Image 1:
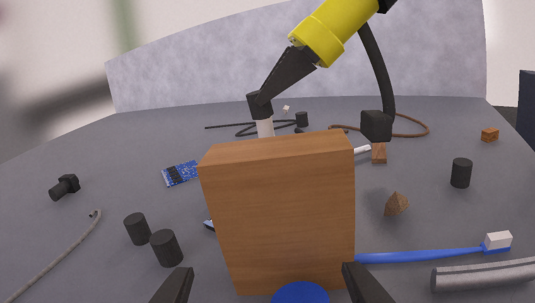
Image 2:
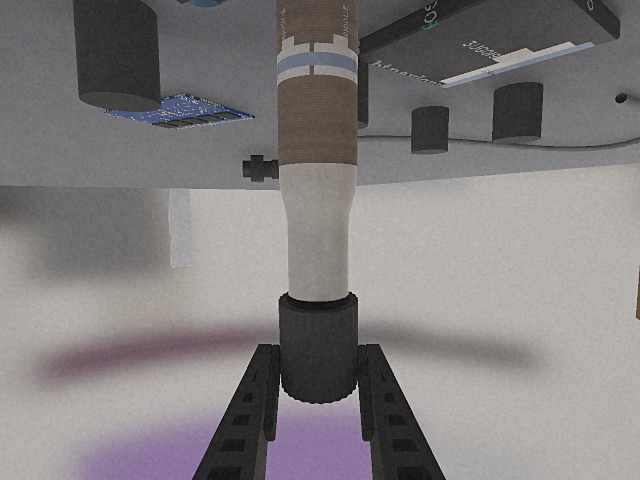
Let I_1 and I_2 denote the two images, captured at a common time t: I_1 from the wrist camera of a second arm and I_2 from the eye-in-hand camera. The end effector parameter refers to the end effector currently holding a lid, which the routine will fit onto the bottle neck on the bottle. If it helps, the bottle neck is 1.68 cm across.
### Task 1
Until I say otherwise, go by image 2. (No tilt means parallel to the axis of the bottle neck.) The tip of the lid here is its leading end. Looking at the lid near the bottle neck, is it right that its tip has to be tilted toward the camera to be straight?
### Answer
No
